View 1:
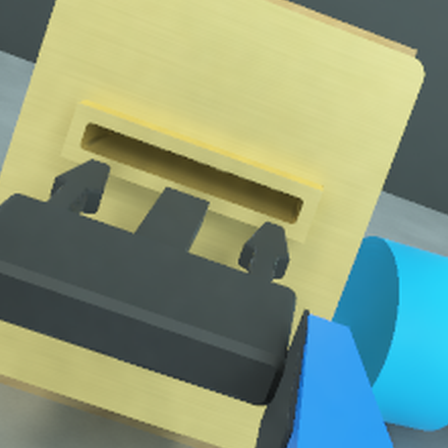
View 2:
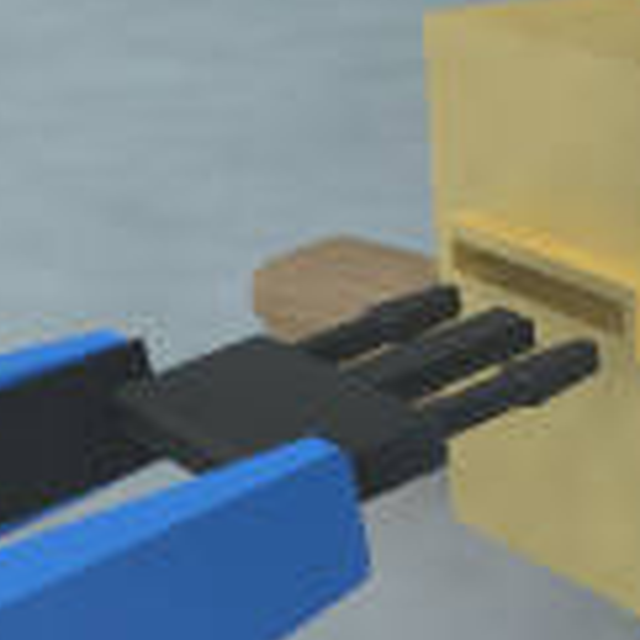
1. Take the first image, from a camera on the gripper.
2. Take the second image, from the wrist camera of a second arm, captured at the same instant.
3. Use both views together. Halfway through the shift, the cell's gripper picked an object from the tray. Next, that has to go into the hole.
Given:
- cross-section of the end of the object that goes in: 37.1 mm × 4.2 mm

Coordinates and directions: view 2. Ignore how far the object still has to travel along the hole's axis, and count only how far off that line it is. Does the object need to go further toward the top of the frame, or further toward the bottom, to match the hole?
Further toward the top
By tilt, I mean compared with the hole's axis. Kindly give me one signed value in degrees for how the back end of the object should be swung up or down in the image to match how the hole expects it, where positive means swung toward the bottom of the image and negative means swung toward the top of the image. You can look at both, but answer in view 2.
-7°
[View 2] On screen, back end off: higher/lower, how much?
Lower, 7°
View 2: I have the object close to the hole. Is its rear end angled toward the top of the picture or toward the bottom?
Bottom
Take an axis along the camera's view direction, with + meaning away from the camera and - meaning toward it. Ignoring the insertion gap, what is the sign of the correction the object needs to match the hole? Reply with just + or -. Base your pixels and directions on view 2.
-
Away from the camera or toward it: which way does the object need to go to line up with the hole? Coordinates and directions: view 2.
toward
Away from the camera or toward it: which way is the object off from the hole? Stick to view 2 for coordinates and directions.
away
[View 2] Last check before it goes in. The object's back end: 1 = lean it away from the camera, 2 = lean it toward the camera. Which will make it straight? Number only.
2
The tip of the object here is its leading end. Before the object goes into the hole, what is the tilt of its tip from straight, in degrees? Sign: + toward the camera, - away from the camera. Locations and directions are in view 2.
+3°
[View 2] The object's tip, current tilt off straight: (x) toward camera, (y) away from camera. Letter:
x
